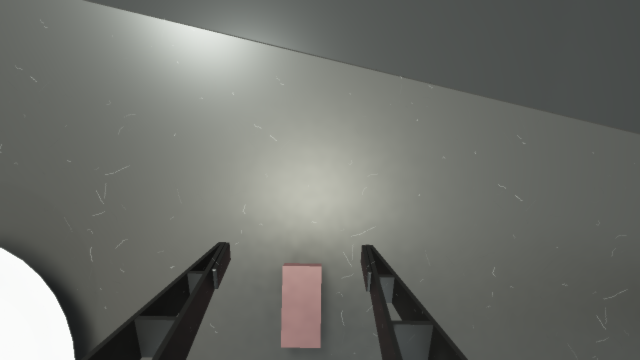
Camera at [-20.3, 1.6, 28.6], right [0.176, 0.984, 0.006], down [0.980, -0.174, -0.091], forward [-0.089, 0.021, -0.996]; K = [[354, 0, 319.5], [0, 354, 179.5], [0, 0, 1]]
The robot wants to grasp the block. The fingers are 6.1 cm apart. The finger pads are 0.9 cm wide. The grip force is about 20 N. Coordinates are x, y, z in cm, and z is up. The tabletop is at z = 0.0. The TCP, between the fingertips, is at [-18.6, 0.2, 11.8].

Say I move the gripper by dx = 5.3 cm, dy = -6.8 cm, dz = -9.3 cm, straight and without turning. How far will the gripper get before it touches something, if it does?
All the way

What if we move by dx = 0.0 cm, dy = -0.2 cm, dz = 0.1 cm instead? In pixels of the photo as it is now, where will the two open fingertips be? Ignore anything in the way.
[224, 252] and [356, 254]

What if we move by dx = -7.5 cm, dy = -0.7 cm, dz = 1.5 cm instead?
[180, 88] and [318, 91]

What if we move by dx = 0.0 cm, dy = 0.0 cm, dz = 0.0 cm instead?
[230, 250] and [361, 253]

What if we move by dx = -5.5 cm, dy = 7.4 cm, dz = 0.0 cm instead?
[365, 110] and [490, 112]

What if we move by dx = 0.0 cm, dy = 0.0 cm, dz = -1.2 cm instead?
[236, 248] and [358, 250]

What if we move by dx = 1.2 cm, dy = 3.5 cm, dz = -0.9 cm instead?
[308, 259] and [432, 262]

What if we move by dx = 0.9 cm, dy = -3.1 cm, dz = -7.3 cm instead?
[213, 260] and [304, 261]

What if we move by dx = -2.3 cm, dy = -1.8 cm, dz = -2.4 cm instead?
[202, 209] and [315, 211]
